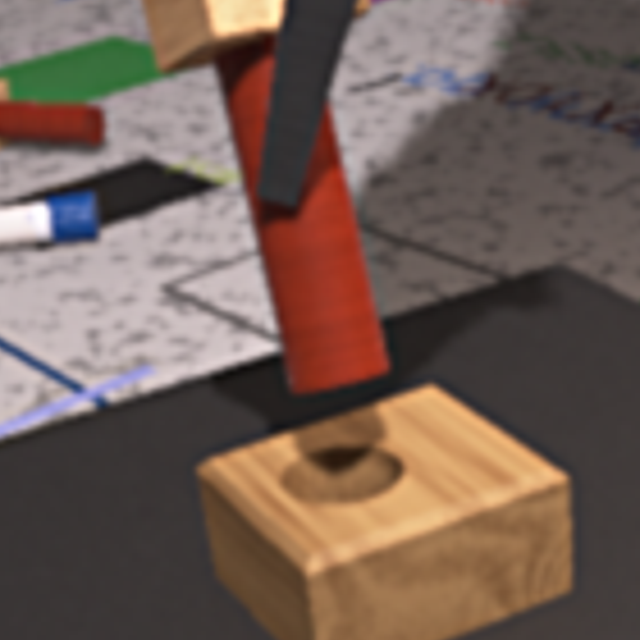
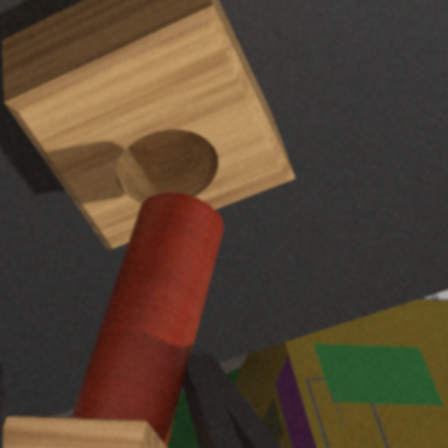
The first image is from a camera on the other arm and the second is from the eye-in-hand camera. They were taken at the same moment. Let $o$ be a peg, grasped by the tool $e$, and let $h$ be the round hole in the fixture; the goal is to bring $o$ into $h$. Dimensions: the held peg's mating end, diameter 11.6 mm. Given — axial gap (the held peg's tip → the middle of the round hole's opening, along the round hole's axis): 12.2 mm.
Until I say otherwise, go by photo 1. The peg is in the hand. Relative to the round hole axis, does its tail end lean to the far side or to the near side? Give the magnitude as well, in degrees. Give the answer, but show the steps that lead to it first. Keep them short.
If it were straight, the peg would be seen about 65° from end-on
It's seen about 86° from end-on
Its tail end leans 86 - 65 = 21° to the far side, so its tip points to the near side
Answer: 21° to the far side

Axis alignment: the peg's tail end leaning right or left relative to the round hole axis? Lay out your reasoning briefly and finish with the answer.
Tip at [340, 380]
30 mm back along its center line: [278, 112]
If it were straight, that would be at [308, 117]
The difference has a component of 29.9 px left
At about 9.3 px/mm, that's 29.9 / 9.3 = 3.2 mm
Its tail end leans asin(3.2 / 30) = 6° that way, so its tip points right
Answer: left
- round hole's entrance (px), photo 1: [341, 474]
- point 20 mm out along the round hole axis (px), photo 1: [322, 318]
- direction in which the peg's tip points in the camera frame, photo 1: [0.22, 0.94, 0.26]
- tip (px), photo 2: [180, 220]
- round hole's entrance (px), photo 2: [166, 169]
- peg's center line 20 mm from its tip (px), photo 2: [145, 338]
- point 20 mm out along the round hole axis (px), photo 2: [188, 267]
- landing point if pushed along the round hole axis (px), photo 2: [167, 163]
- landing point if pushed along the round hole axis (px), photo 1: [351, 473]
